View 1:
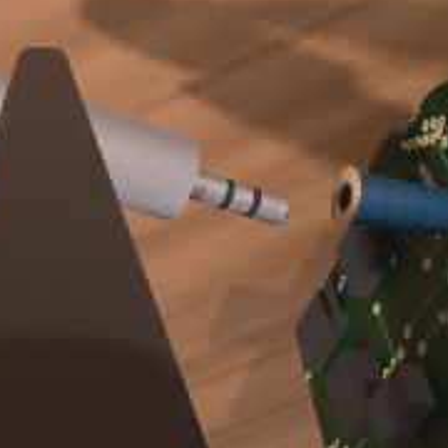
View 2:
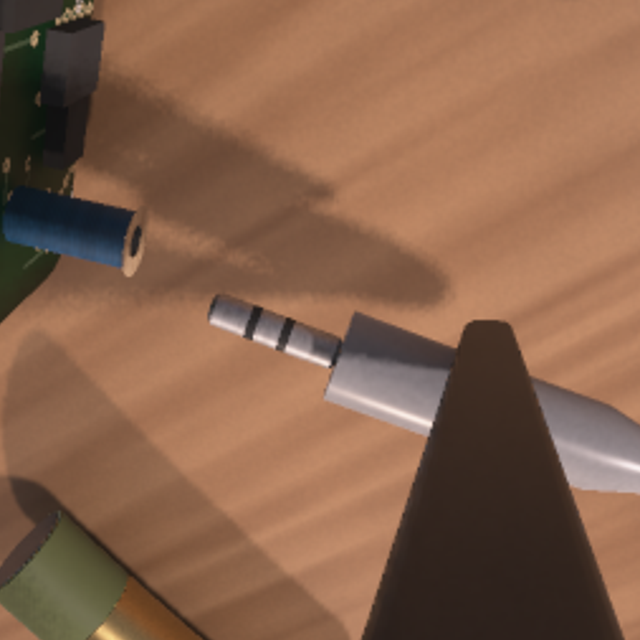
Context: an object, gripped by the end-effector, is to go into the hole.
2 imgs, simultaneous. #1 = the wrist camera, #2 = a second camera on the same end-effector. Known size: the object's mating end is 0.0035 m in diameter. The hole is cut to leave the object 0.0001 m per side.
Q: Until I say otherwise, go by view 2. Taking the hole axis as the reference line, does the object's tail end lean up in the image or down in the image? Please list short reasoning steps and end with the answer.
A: Tip at (211, 306)
30 mm back along its center line: (483, 407)
If it were straight, that would be at (497, 371)
The difference has a component of 39.5 px down in the image
At about 9.7 px/mm, that's 39.5 / 9.7 = 4.1 mm
Its tail end leans asin(4.1 / 30) = 8° that way, so its tip points up in the image
=> down
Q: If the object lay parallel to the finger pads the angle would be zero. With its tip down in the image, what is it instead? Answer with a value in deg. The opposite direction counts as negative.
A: -21
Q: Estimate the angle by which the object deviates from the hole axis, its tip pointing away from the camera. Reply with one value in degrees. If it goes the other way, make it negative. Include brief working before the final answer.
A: If it were straight, the object would be seen about 79° from end-on
It's seen about 83° from end-on
Its tail end leans 83 - 79 = 4° away from the camera, so its tip points towards the camera
=> -4
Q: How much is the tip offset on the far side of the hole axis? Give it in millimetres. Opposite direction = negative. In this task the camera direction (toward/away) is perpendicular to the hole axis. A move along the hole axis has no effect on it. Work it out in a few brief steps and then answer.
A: View 2: tip at (211, 306), hole at (135, 241)
View 1: tip at (284, 212), hole at (345, 197)
Let g be the gap along the axis, d the offset away from view 2's camera, and s the offset downward in view 2
s ≈ 4.9 mm
In view 2 it looks 9.1 mm out along the axis: 0.96 g + 0.28 d - 0.01 s = 9.1
In view 1 it looks 2.9 mm across the axis (down is positive): -0.88 d - 0.48 s = 2.9
Solving: g = 11.3 mm, d = -6.0 mm
=> -6.0
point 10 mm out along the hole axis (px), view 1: (275, 185)
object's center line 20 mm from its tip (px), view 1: (129, 163)
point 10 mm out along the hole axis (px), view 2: (220, 261)
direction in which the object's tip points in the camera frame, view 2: [-0.92, -0.35, -0.15]
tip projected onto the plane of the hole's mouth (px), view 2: (110, 282)
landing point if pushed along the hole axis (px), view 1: (367, 224)
